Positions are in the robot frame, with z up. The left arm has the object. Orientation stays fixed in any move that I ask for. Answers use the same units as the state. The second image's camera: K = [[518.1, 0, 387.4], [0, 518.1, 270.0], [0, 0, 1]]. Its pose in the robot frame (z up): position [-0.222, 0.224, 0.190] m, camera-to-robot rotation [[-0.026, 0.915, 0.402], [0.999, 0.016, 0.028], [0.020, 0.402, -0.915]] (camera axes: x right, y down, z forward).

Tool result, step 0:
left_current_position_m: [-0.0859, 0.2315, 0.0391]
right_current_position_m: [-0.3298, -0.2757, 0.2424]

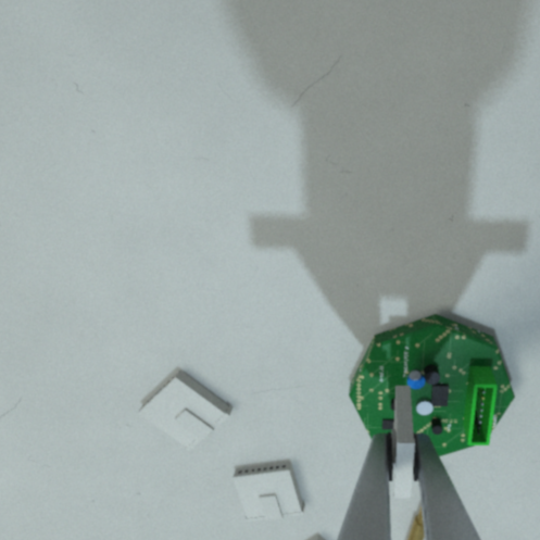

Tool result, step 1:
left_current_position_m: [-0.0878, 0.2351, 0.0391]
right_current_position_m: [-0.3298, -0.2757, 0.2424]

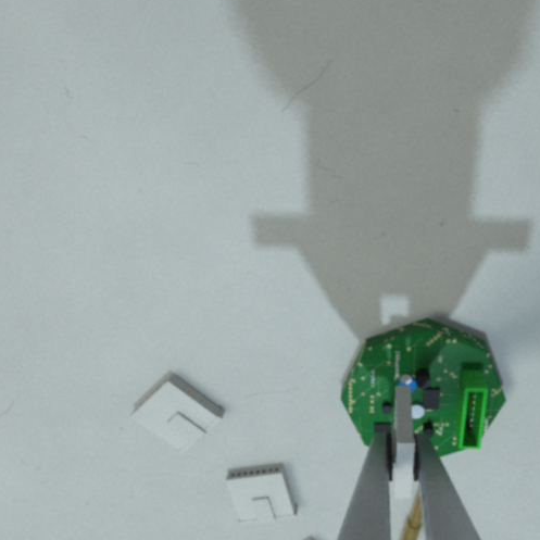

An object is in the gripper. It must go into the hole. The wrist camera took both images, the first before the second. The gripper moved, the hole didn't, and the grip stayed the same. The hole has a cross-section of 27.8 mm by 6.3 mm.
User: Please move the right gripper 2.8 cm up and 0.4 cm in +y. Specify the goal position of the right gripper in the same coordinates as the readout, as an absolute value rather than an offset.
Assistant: [-0.3298, -0.2717, 0.2704]
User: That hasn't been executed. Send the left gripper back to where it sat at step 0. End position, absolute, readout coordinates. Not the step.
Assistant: [-0.0859, 0.2315, 0.0391]
